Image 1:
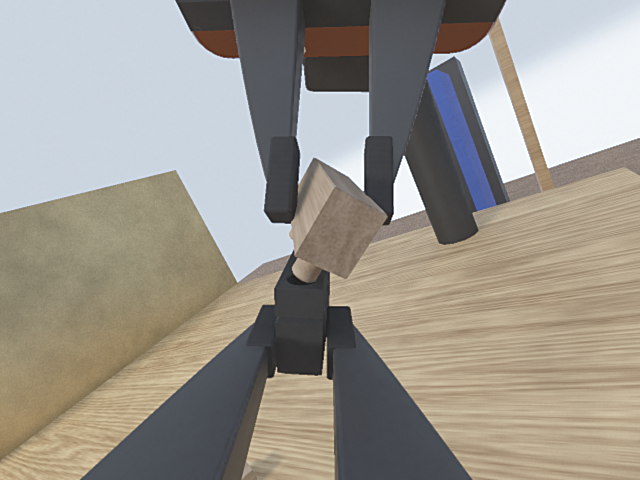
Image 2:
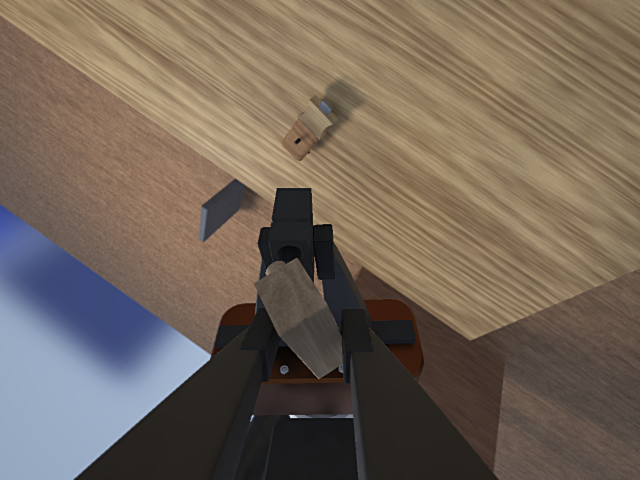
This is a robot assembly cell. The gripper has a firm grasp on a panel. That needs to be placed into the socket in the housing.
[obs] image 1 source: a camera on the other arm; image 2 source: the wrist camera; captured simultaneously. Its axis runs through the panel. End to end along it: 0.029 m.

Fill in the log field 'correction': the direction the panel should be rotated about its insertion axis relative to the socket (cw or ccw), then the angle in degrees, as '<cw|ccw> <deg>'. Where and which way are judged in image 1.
cw 13
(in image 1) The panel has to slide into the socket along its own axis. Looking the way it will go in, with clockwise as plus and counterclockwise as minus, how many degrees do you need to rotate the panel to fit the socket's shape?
+13°
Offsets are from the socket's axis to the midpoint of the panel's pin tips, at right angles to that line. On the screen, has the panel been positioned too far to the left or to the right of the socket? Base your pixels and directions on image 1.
It has been positioned too far to the left.
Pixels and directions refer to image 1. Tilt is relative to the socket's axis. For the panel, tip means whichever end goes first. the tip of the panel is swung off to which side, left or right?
left
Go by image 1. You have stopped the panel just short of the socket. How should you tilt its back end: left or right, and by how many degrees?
Left, 29°
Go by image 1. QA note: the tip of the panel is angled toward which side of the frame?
Left
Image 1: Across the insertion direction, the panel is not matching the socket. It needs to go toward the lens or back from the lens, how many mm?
Back from the lens, 2 mm.
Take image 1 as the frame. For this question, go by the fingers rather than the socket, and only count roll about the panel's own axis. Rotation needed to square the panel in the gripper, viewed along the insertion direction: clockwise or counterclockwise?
Clockwise
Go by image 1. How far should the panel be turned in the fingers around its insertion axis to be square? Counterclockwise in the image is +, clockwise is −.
-14°
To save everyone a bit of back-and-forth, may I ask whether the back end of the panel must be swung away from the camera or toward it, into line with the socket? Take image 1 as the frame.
Away
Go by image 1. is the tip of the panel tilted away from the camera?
yes
